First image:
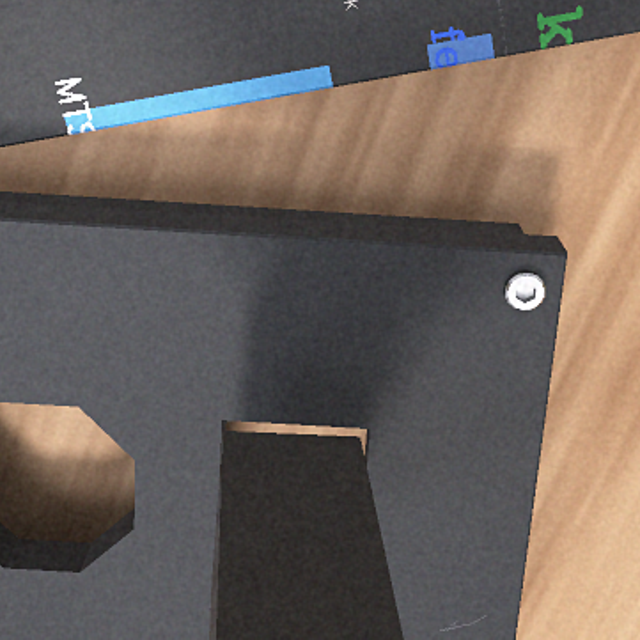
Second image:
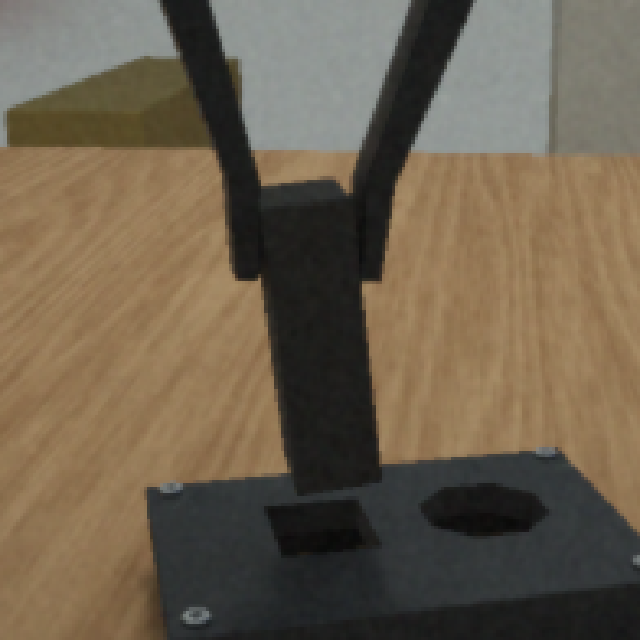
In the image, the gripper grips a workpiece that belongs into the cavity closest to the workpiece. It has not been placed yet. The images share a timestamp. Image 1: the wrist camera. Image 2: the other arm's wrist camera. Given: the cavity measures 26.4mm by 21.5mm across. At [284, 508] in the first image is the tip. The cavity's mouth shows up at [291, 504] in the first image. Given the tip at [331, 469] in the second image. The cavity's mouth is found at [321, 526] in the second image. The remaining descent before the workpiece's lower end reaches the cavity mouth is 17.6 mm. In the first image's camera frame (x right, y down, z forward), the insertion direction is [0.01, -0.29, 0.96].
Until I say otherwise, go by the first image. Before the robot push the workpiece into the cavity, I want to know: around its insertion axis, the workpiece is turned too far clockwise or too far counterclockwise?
Too far clockwise
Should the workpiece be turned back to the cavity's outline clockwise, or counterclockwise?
counterclockwise
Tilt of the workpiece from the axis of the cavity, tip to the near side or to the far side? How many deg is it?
0 degrees
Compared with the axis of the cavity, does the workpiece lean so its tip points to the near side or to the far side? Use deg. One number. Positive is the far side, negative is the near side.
0
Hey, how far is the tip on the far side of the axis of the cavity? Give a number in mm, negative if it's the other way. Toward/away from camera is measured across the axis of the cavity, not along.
-11
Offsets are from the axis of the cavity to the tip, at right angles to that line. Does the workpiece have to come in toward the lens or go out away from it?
out
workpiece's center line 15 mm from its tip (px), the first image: [289, 581]
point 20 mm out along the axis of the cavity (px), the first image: [284, 589]
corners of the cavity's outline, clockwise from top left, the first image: [221, 420], [370, 429], [357, 584], [216, 576]
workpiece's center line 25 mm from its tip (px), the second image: [318, 356]
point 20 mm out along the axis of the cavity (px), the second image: [319, 441]
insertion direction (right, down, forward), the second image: [-0.01, 0.95, 0.31]
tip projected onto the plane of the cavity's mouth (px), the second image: [333, 546]
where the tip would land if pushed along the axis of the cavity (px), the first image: [290, 440]
